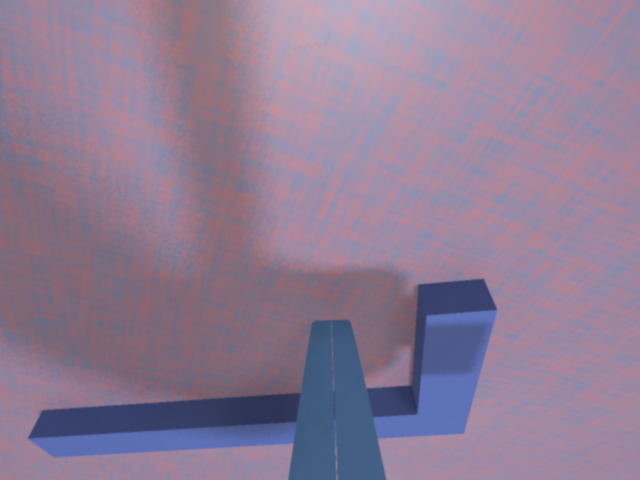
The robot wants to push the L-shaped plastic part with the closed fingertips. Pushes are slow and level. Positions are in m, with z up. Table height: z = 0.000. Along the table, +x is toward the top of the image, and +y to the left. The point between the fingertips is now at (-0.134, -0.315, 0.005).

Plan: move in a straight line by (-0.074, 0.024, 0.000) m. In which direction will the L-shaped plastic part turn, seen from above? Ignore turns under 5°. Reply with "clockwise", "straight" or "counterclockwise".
straight

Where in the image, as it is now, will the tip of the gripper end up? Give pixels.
(270, 431)
